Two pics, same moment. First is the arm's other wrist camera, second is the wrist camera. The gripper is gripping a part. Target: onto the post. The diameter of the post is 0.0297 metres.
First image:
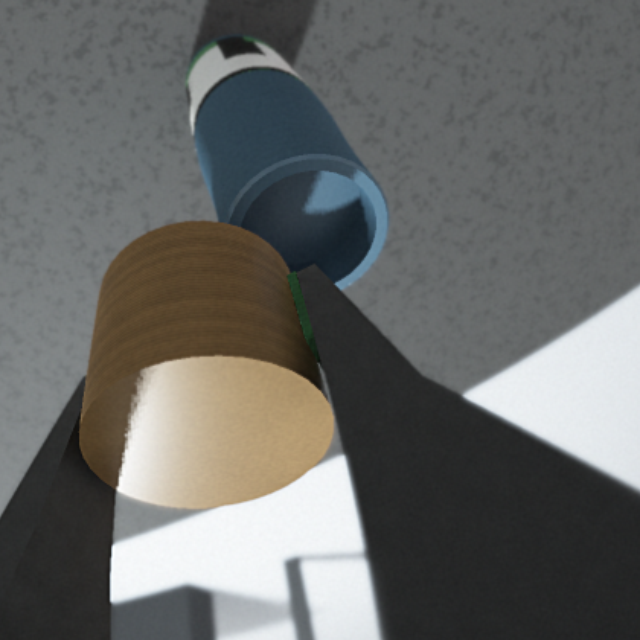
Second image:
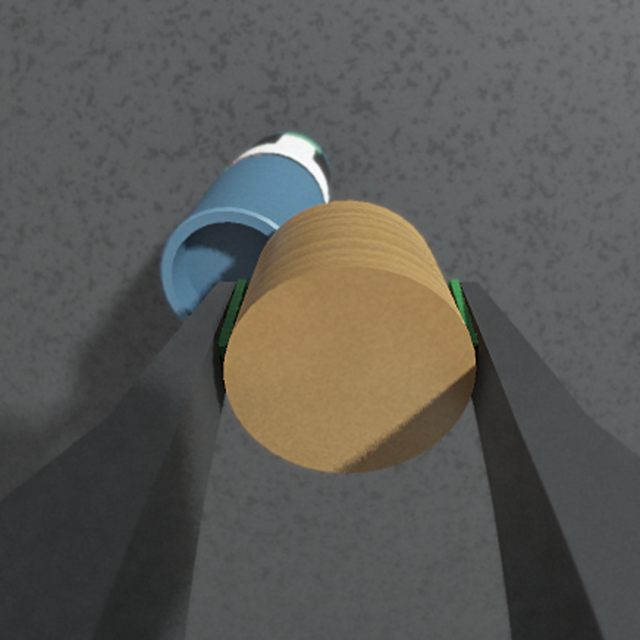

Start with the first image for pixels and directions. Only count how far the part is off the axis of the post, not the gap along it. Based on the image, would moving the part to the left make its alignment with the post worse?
Yes
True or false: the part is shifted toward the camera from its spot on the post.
False
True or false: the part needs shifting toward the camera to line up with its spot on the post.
True
